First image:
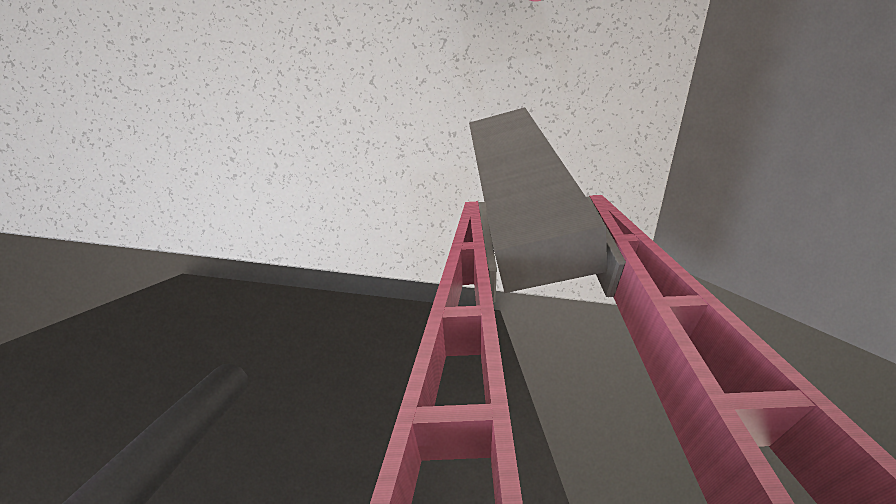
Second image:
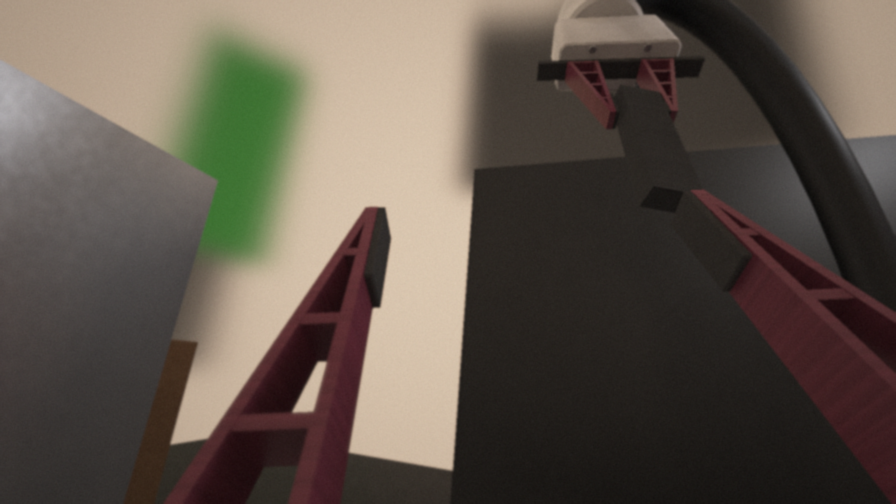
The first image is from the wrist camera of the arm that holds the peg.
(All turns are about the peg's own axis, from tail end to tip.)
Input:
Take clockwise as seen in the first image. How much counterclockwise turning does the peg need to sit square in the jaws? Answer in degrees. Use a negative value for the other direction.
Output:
-12

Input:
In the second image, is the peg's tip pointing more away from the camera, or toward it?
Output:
toward
